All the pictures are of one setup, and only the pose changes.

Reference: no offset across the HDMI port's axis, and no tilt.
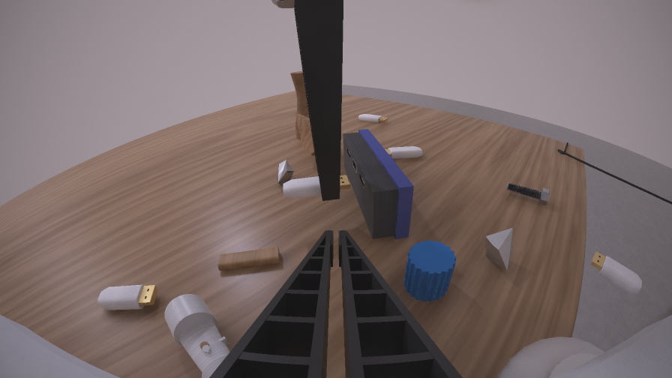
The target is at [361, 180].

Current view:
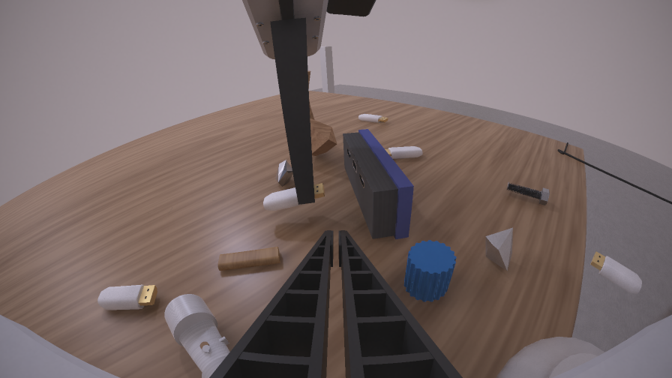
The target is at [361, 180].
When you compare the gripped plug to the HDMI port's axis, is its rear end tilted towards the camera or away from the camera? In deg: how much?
8° away
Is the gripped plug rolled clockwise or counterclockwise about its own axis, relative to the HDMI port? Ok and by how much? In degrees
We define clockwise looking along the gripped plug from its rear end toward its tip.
0°
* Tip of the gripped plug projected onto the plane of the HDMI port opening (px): [360, 185]
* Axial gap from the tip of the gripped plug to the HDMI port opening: 26.1 mm
